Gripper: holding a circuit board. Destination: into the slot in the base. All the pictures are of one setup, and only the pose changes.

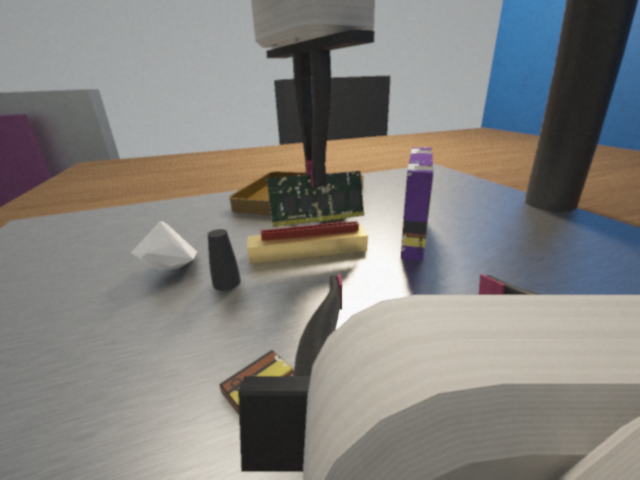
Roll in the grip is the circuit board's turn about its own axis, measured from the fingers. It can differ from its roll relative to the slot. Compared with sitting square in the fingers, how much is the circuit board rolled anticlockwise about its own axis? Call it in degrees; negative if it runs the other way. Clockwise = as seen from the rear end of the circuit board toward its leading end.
-15.5
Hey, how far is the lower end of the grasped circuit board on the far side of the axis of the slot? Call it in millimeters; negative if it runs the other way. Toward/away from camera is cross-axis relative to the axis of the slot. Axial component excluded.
-6.3
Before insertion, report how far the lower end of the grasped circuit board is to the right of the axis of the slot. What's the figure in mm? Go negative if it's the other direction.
8.4
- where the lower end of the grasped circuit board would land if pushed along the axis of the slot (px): (320, 229)

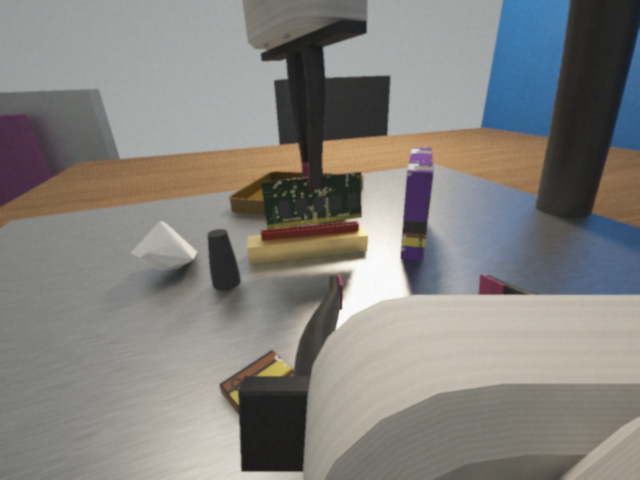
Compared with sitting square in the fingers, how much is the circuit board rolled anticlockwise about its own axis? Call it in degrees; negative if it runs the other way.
-19.7
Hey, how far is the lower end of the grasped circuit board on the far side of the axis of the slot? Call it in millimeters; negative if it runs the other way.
-7.5
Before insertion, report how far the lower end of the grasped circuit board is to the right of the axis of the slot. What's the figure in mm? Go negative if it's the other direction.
4.3
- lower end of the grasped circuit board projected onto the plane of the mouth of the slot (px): (315, 230)

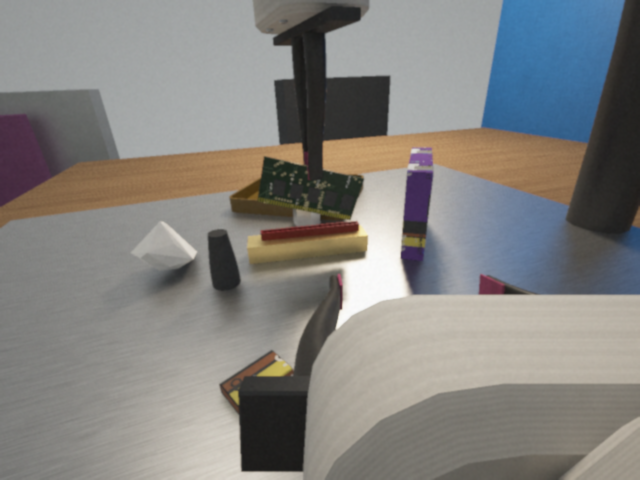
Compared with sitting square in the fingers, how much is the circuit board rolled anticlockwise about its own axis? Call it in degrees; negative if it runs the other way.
-19.0
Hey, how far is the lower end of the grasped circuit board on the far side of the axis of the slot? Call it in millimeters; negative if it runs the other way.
-0.6
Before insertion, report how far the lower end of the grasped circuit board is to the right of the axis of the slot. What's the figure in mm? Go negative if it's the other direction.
-4.0
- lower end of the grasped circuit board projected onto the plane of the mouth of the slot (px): (305, 227)

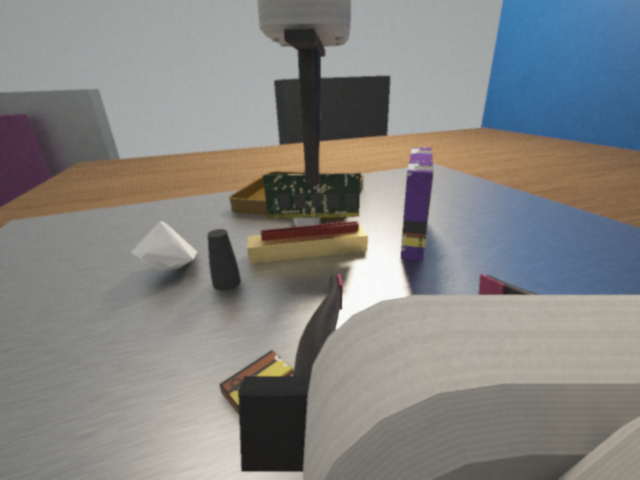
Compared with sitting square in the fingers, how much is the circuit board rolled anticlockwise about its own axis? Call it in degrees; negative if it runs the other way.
1.9
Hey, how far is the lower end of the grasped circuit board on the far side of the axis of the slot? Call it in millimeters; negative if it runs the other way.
5.7
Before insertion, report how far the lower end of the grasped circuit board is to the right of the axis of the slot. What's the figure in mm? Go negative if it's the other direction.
2.9
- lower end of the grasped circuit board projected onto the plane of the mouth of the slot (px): (313, 224)

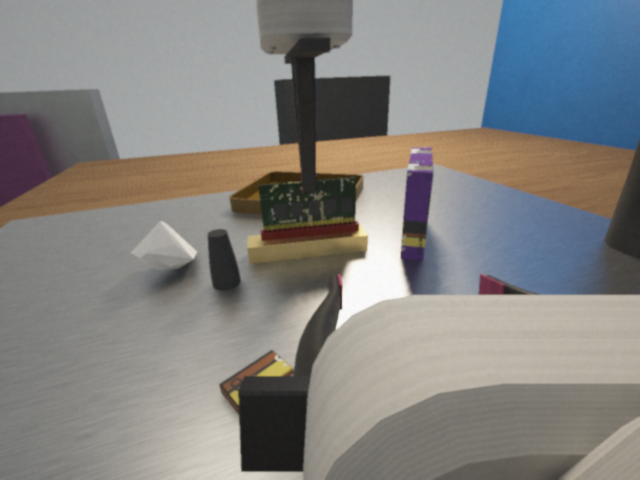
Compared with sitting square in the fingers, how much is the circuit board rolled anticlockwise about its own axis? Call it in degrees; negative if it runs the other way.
0.0
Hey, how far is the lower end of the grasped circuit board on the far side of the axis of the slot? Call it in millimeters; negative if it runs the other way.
0.0
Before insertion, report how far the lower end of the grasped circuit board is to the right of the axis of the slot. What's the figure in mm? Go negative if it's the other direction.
0.0
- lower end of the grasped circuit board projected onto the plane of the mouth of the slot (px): (310, 226)

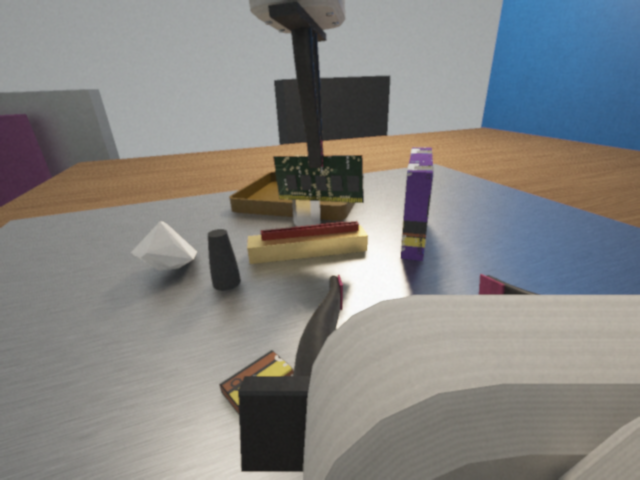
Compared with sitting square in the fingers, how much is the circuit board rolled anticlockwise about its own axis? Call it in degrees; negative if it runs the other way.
-14.3
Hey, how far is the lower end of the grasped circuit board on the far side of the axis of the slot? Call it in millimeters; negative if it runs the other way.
12.2
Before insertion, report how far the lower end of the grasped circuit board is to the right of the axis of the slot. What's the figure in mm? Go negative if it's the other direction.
8.8
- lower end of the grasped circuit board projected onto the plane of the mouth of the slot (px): (320, 221)

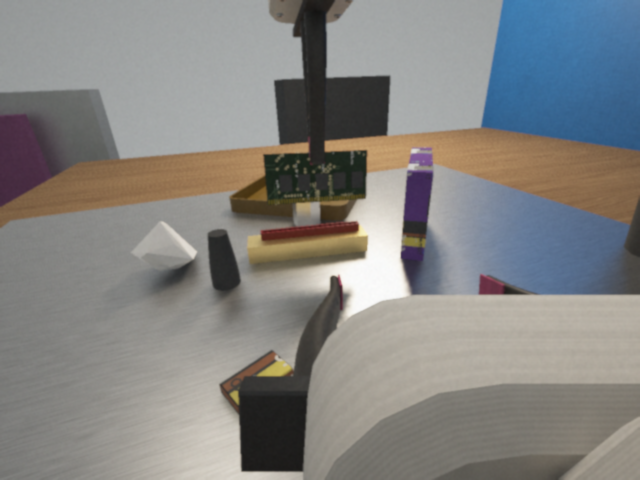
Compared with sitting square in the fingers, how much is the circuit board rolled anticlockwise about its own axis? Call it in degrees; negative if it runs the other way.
-2.0
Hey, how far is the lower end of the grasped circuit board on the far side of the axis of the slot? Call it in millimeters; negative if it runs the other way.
-8.2
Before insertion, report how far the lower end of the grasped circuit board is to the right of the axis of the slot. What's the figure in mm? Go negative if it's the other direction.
6.9
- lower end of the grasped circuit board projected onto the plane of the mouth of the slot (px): (318, 230)

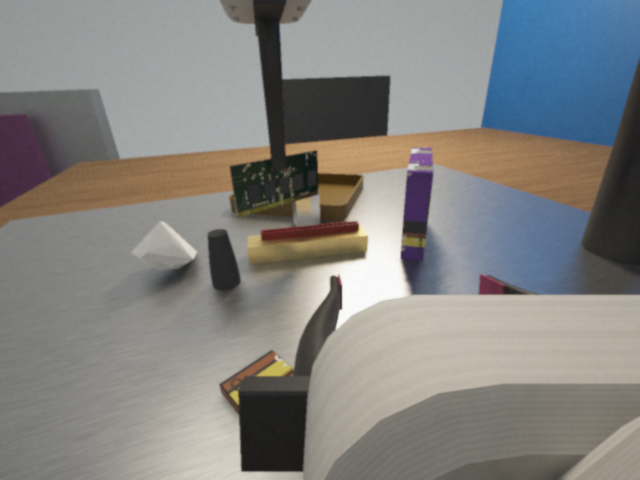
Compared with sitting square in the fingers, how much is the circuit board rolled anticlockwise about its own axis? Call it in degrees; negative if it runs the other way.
31.4
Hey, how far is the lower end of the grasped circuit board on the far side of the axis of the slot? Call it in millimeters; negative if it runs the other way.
-1.7
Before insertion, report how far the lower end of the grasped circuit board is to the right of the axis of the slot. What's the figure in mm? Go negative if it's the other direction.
-23.0
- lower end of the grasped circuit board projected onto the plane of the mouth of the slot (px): (283, 229)
